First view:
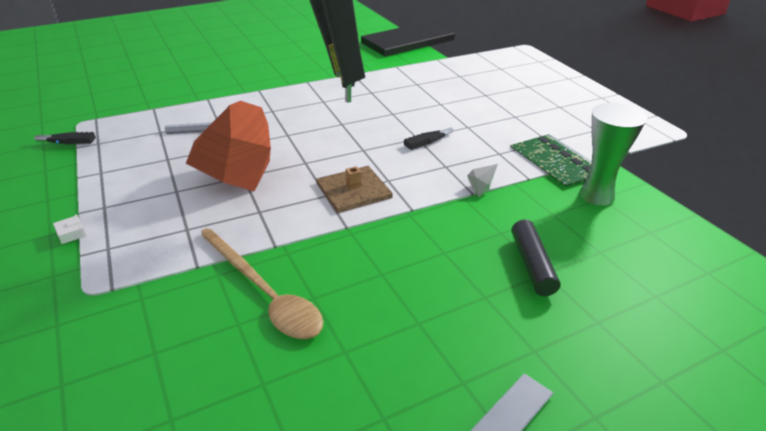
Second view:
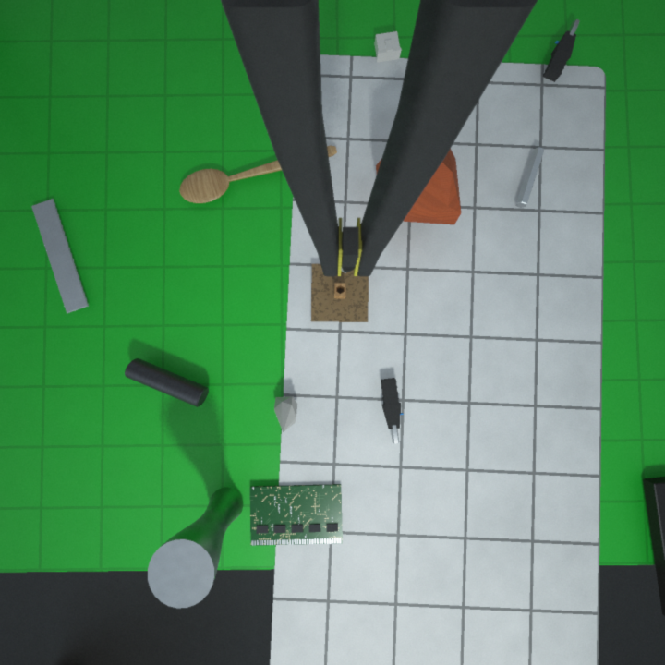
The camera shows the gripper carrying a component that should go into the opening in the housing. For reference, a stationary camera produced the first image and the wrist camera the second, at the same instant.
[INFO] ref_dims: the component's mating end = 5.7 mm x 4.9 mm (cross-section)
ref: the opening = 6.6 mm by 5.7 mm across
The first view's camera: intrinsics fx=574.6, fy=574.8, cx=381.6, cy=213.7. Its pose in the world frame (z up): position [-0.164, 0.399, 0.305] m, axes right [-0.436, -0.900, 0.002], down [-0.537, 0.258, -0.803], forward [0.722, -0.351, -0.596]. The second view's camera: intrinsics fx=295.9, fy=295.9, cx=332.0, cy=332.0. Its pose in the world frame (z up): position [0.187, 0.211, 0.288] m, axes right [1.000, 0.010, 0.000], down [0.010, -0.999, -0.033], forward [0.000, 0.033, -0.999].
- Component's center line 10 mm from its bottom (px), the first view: (348, 88)
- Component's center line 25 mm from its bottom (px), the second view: (347, 257)
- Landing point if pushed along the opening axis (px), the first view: (350, 169)
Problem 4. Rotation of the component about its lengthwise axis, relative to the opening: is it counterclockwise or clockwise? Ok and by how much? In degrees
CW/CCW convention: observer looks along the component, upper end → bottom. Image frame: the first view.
Hard to tell from this view: probably between 4 degrees clockwise and 28 degrees counterclockwise. I'd look again from closer, or from another side.
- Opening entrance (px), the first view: (353, 170)
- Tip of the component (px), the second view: (345, 268)
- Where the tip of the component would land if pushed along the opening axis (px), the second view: (342, 287)
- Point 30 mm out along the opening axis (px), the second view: (341, 281)
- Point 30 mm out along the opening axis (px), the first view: (352, 136)
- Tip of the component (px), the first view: (348, 101)
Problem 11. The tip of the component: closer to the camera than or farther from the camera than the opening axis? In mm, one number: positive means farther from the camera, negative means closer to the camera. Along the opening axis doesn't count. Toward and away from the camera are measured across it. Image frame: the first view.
1
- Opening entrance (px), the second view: (340, 289)
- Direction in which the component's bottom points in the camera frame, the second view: [0.00, 0.00, 1.00]
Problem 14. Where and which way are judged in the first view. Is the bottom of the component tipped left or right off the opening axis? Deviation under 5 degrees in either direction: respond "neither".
neither
